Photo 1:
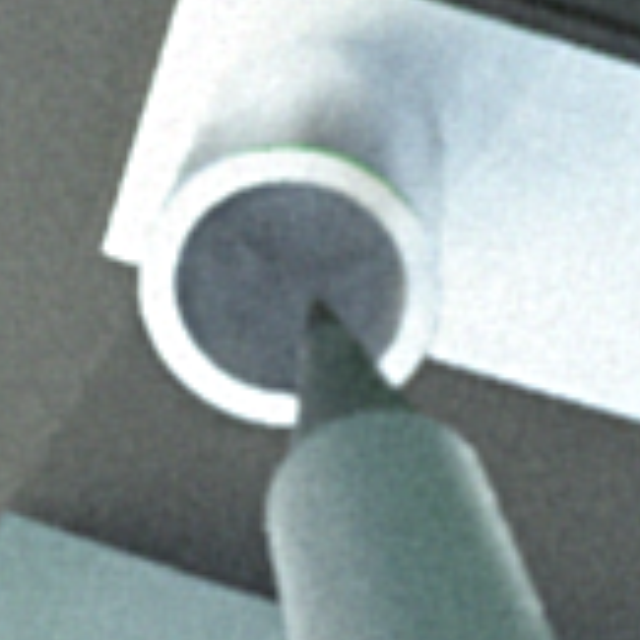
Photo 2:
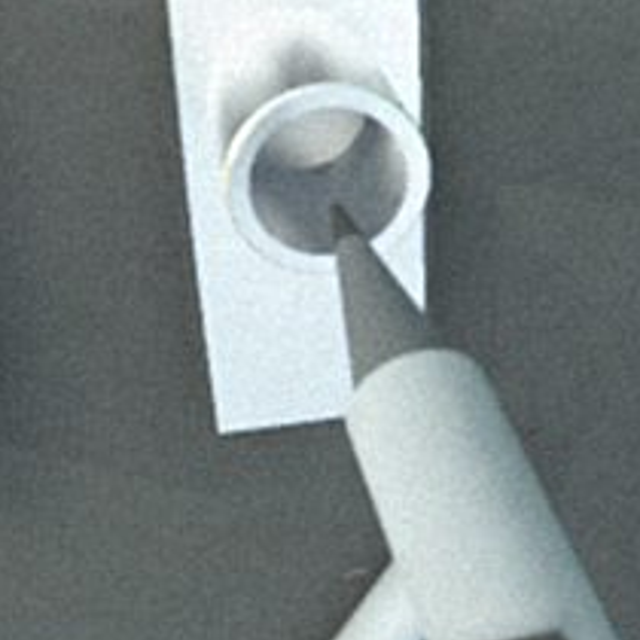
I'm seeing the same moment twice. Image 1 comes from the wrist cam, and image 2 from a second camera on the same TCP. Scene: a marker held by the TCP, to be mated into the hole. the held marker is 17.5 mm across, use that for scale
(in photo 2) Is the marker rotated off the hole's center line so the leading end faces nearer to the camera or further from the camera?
nearer

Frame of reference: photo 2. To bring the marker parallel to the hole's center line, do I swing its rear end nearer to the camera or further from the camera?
nearer

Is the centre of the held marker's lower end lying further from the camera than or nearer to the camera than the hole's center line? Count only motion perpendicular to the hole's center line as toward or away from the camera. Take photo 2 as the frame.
further
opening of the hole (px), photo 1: [289, 290]
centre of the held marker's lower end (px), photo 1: [316, 305]
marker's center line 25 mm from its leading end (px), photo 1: [349, 416]
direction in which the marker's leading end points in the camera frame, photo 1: [-0.13, -0.19, 0.97]
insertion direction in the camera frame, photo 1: [0.06, -0.19, 0.98]
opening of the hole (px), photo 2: [329, 183]
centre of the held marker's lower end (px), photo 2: [334, 207]
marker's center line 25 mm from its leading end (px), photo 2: [380, 316]
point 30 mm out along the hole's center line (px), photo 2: [368, 281]
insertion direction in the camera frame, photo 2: [-0.23, -0.36, 0.90]
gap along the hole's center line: 2.1 mm
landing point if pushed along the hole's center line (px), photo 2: [332, 201]
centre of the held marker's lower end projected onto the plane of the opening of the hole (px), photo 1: [318, 297]
